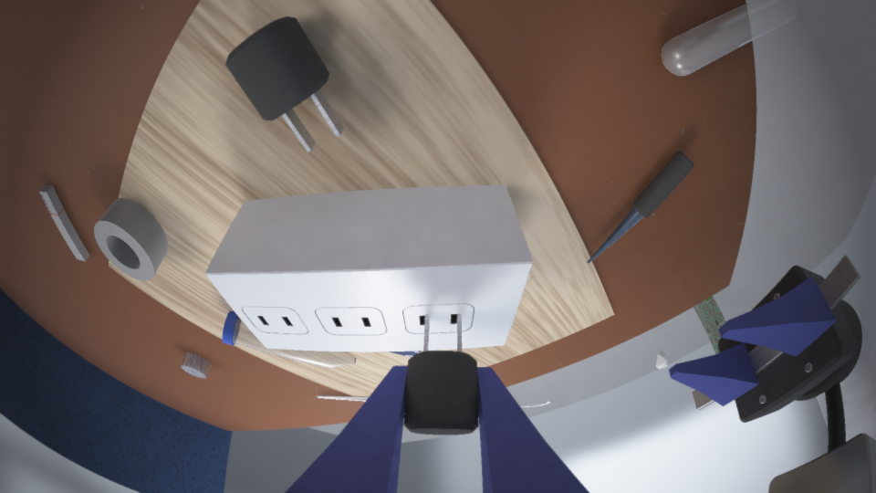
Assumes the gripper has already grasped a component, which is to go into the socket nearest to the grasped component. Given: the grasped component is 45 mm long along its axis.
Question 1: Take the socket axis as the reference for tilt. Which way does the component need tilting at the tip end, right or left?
Left

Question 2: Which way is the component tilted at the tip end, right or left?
Right

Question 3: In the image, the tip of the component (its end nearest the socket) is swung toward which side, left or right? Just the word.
right

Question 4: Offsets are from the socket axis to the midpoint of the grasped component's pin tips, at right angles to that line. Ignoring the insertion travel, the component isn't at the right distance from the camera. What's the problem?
It's too close to the camera.

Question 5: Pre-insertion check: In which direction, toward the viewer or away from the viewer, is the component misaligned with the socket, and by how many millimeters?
Toward the viewer, 3.0 mm

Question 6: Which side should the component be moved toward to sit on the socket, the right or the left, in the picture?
left

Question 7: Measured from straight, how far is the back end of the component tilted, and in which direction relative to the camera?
5.0°, away from the camera

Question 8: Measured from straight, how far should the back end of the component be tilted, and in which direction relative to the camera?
5.0°, toward the camera

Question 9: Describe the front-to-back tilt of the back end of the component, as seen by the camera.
Leaning away from the camera
